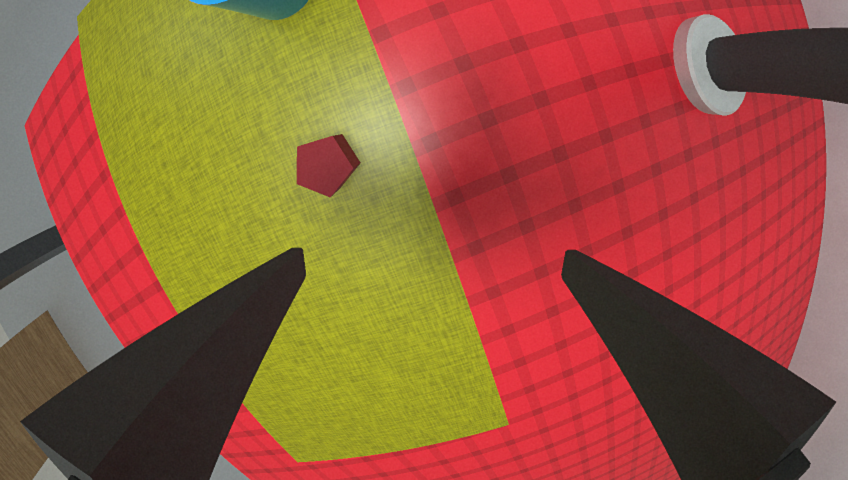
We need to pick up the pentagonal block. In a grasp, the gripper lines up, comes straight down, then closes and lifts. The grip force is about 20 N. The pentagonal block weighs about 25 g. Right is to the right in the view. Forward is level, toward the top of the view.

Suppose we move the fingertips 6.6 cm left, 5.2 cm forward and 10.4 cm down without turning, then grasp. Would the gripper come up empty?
Yes
